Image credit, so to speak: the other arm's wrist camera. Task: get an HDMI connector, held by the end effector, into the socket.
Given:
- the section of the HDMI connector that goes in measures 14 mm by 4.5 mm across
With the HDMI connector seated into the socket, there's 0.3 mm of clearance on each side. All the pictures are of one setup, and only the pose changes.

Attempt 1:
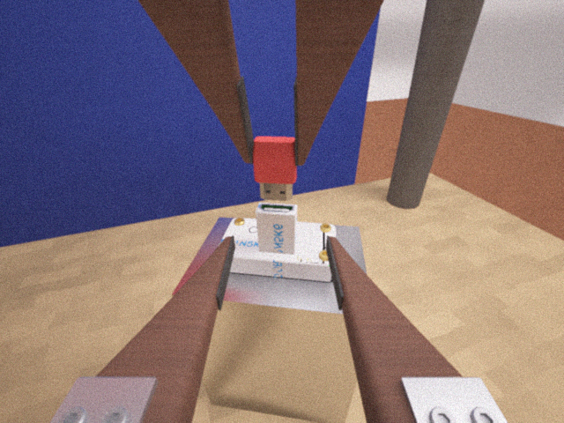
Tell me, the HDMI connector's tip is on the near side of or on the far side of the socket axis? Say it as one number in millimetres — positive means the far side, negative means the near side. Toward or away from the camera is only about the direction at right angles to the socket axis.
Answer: 0.0

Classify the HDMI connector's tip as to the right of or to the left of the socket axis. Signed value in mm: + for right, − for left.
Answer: 0.0

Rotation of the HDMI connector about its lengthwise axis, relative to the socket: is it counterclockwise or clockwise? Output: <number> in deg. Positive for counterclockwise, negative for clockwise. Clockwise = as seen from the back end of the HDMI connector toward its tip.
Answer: 0

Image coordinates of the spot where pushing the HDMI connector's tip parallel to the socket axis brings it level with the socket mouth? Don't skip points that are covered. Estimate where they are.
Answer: [276, 208]

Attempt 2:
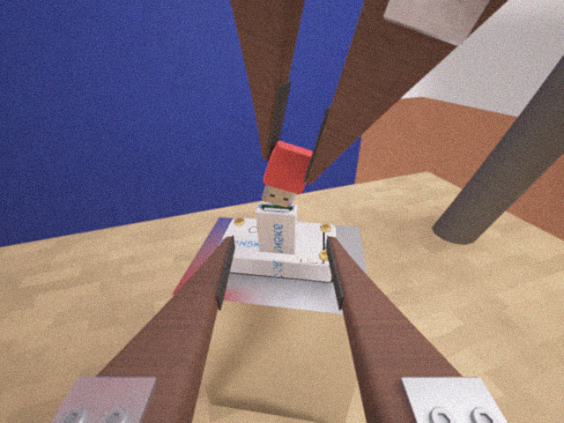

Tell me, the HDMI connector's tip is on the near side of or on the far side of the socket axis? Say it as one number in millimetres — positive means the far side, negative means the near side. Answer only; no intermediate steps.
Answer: +0.1

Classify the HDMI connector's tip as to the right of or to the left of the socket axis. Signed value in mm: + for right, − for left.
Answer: -0.1

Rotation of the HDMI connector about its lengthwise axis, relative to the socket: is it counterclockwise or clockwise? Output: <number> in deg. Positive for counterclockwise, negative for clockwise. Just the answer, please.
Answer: +10

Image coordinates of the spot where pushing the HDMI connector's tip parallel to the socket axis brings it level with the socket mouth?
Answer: [276, 208]

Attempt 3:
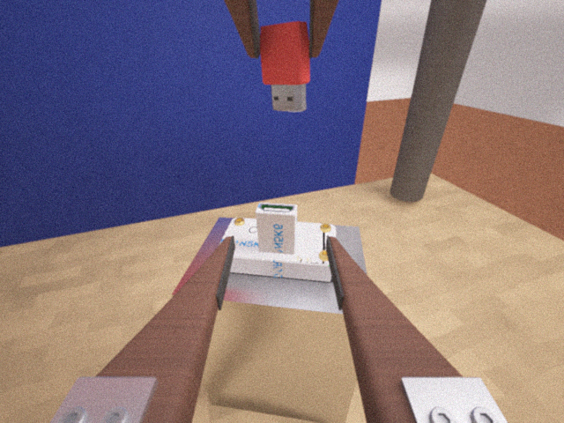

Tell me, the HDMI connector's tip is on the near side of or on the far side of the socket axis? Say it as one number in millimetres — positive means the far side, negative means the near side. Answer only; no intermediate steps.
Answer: +2.6

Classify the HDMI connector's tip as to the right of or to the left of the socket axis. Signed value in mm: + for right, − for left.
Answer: +5.1

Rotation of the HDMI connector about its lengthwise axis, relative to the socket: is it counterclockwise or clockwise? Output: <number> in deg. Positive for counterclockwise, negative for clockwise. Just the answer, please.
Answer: -29

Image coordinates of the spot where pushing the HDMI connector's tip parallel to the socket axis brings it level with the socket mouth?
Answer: [287, 205]

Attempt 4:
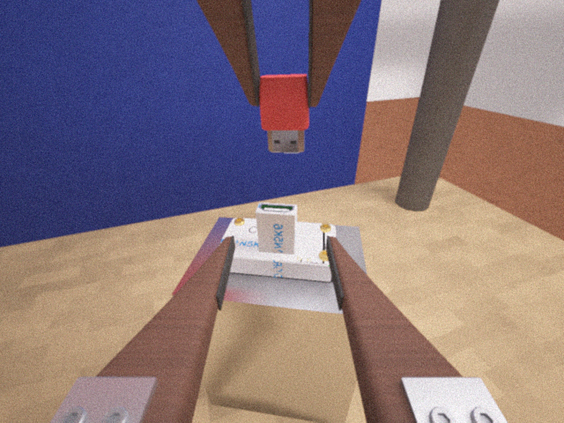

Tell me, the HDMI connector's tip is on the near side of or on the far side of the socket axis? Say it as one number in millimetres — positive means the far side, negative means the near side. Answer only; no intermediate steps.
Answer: -1.4

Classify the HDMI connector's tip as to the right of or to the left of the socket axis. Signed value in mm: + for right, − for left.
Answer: +4.6

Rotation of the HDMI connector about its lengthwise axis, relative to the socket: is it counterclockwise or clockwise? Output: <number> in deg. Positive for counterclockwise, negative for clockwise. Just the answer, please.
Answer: -1

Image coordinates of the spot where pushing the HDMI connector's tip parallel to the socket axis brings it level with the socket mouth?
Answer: [286, 209]

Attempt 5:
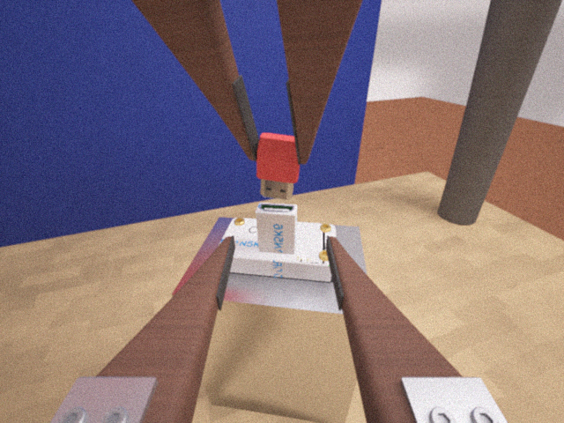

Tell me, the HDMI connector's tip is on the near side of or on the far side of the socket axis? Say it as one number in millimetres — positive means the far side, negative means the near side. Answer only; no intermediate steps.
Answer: +0.3

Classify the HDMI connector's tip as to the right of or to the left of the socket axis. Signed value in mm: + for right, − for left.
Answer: -0.1

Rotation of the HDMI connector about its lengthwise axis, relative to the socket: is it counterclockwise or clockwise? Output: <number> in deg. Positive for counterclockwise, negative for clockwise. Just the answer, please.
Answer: -1

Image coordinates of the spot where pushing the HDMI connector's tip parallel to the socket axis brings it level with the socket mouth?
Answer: [276, 207]

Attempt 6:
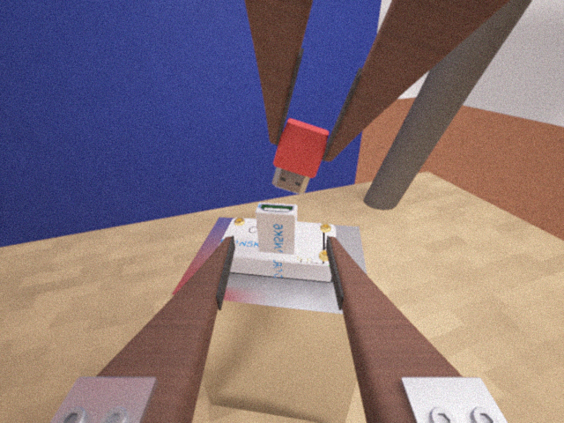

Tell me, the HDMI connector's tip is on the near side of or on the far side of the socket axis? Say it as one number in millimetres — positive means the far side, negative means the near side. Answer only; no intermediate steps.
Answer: -4.0

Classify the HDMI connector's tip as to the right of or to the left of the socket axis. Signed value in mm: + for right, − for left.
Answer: +5.1

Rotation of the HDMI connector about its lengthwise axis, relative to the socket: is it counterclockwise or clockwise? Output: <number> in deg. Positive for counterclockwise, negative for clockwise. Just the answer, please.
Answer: 0

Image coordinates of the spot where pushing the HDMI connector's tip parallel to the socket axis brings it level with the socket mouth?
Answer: [288, 212]

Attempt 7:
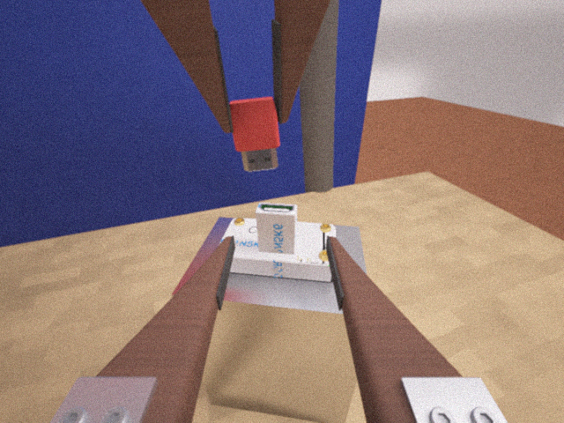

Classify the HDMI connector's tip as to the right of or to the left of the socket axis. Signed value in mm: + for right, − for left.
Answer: -5.8

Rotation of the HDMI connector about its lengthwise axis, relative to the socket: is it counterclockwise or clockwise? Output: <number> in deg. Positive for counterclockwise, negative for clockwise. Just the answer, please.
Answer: +10

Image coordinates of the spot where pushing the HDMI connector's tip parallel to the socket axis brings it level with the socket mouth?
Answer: [263, 208]

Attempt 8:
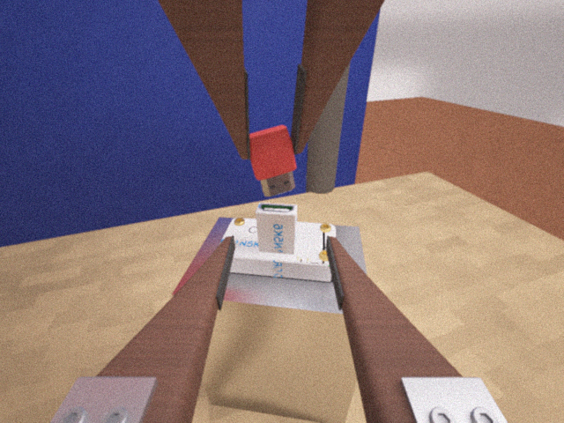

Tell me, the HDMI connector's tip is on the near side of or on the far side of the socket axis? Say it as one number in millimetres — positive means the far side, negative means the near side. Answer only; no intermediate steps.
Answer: -0.3

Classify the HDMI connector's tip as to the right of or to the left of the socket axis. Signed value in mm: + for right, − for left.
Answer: +1.7

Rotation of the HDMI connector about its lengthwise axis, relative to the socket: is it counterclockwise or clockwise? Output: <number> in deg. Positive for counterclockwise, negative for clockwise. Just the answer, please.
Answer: +24

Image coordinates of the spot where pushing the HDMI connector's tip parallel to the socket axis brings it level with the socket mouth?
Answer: [280, 208]
